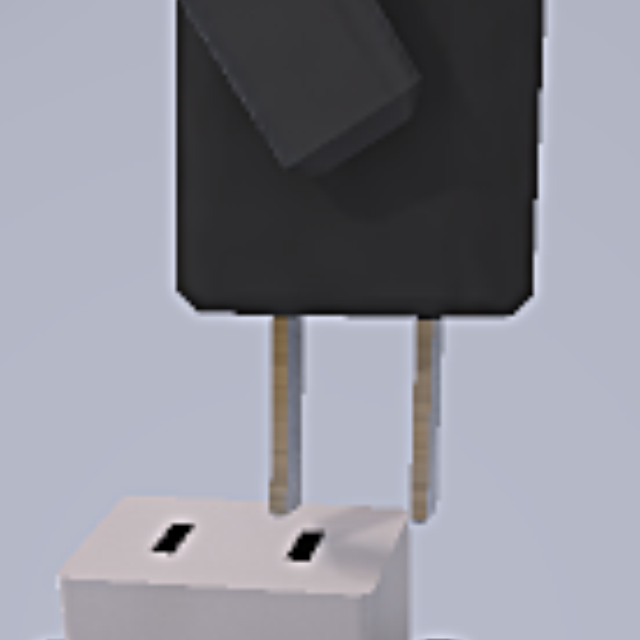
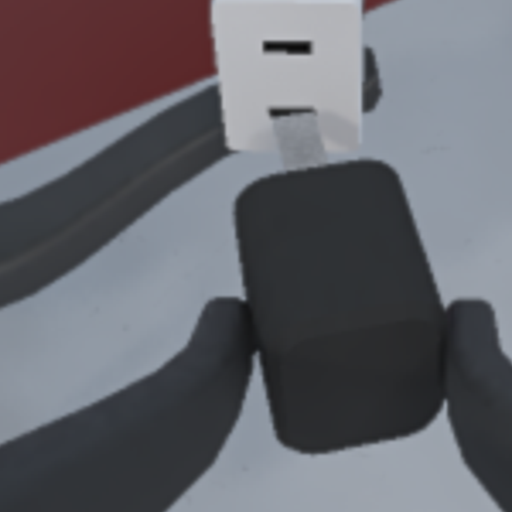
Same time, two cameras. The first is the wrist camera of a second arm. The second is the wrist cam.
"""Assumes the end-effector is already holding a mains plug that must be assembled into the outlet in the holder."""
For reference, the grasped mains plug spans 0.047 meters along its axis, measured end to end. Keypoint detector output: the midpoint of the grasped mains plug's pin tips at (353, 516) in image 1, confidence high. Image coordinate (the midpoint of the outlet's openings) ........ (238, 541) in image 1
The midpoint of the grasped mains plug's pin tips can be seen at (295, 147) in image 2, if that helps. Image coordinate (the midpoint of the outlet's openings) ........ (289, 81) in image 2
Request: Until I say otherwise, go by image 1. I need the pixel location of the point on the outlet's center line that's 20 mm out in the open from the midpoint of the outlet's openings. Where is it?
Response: (227, 329)

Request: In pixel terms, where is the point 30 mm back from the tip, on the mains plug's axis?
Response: (361, 172)

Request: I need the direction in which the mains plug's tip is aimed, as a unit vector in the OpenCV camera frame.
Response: [-0.01, 0.98, 0.22]

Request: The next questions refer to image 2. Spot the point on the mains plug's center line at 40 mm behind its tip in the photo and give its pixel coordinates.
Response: (350, 348)

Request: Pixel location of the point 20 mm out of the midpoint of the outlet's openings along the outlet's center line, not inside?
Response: (281, 176)

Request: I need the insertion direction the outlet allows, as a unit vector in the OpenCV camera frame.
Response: [0.00, -0.76, 0.65]

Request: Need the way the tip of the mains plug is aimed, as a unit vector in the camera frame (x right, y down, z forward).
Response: [-0.23, -0.74, 0.63]

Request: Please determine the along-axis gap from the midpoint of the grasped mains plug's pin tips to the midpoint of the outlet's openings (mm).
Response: 2.9 mm

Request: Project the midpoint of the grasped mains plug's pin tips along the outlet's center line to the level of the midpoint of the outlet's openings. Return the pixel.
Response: (296, 134)

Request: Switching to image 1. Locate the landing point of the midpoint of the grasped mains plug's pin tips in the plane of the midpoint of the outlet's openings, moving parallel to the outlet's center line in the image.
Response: (354, 546)

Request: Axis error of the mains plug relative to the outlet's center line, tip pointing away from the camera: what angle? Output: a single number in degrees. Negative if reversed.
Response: -13

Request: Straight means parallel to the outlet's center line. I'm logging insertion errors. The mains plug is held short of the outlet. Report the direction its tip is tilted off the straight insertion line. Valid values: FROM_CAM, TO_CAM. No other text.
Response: TO_CAM

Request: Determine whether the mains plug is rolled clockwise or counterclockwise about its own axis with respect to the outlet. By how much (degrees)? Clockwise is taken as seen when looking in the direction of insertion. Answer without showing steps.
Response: Counterclockwise, 1 degree

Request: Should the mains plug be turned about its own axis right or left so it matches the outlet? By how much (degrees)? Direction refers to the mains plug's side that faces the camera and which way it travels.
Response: Left, 1 degree

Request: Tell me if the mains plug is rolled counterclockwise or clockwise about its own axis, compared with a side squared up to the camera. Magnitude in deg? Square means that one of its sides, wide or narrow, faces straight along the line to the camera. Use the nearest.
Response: Clockwise, 10 degrees

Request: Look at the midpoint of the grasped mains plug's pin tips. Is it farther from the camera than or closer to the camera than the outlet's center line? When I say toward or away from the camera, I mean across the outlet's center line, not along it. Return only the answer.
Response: Closer

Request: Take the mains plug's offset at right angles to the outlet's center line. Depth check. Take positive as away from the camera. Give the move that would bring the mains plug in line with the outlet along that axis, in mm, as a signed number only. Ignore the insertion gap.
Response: +2.1

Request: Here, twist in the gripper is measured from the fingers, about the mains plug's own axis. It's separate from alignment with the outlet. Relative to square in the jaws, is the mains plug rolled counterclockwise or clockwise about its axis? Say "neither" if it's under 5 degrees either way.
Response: neither

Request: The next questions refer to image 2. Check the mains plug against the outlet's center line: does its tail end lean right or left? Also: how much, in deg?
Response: Right, 14 degrees

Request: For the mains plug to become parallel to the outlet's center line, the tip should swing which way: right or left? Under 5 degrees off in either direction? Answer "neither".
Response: Right
